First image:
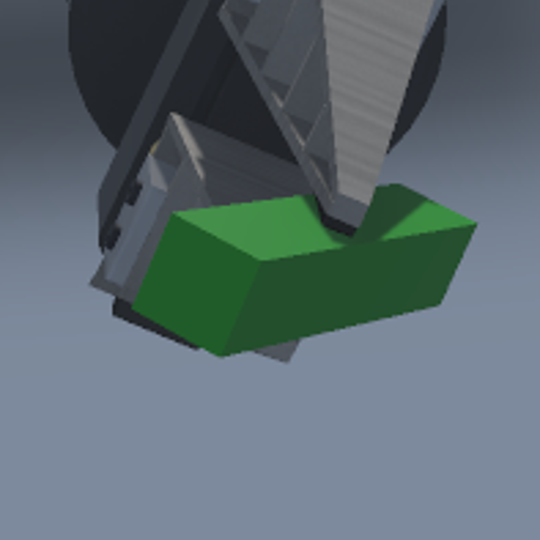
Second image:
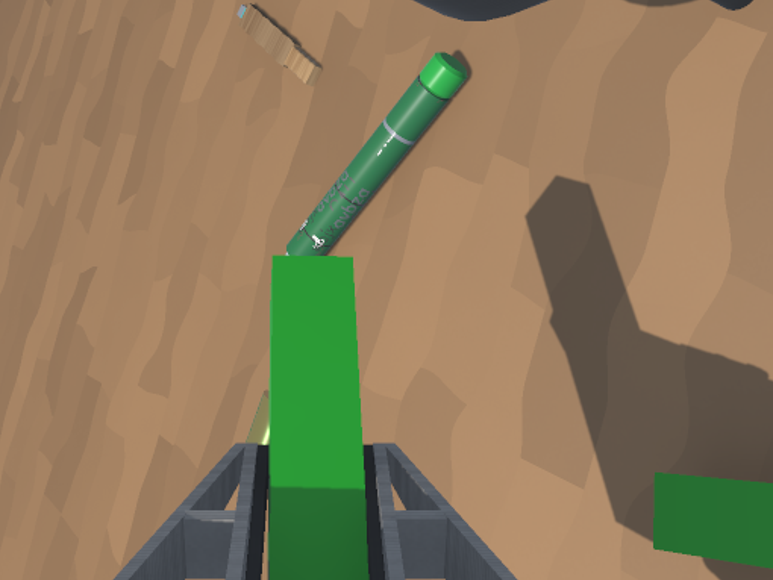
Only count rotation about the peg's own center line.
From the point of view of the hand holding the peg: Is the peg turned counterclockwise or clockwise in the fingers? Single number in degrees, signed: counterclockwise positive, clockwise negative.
-4

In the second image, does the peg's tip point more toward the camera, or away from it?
Away
